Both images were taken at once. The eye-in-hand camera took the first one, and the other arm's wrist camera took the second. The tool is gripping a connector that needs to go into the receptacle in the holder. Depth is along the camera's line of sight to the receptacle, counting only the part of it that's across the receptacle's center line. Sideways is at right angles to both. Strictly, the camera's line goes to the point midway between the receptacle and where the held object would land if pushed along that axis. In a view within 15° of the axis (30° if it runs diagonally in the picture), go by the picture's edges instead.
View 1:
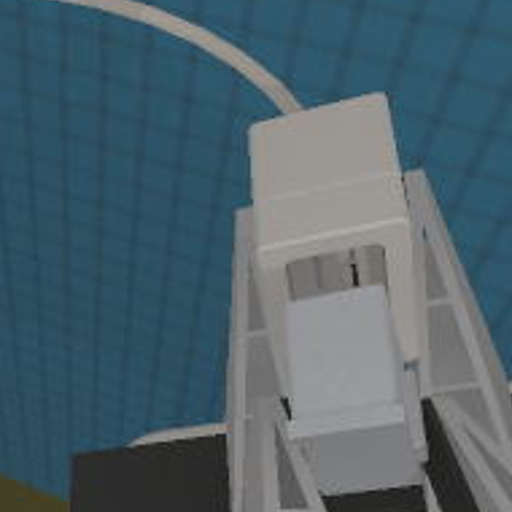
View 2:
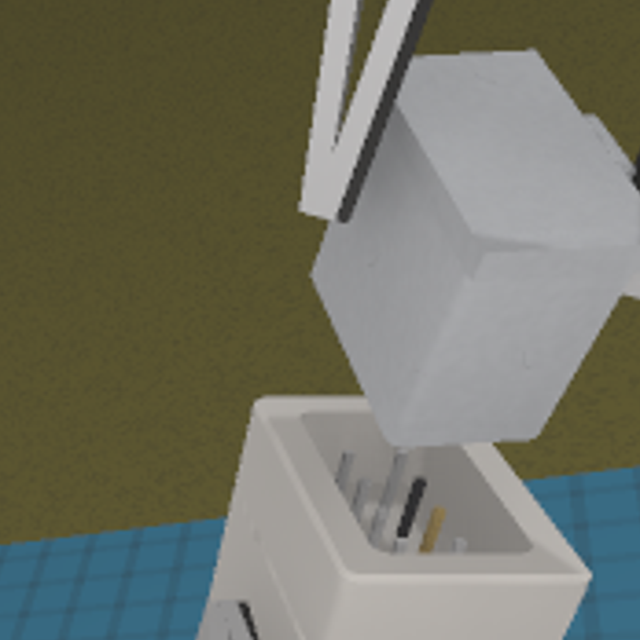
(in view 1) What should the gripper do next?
Swing the connector's back end 14 degrees closer to the camera, pivoting on its leading end. Turn it 4 degrees clockwise, as seen from its back end. Move the connector 5 mm farther from the camera. Then push it straight in.
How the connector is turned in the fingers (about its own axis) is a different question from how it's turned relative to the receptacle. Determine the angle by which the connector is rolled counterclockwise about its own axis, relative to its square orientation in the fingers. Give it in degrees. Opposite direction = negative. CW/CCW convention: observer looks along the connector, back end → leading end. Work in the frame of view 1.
+28
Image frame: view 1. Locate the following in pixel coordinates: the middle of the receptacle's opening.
(341, 308)
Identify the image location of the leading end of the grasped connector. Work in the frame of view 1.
(344, 330)
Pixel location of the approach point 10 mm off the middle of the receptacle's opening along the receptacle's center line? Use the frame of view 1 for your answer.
(349, 370)
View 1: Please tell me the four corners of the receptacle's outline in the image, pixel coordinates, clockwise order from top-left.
(283, 261), (384, 241), (394, 351), (305, 365)
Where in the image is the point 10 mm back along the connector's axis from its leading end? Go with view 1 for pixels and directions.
(353, 408)
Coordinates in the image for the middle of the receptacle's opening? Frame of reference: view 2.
(408, 476)
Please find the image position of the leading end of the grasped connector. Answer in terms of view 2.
(417, 352)
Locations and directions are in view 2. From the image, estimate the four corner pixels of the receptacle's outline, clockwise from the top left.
(296, 411), (436, 411), (539, 553), (374, 553)
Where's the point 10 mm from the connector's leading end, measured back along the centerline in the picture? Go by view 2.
(470, 234)
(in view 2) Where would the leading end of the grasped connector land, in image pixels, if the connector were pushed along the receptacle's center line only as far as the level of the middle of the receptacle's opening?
(388, 444)
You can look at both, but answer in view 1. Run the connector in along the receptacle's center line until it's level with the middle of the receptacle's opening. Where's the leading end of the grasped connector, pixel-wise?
(338, 282)
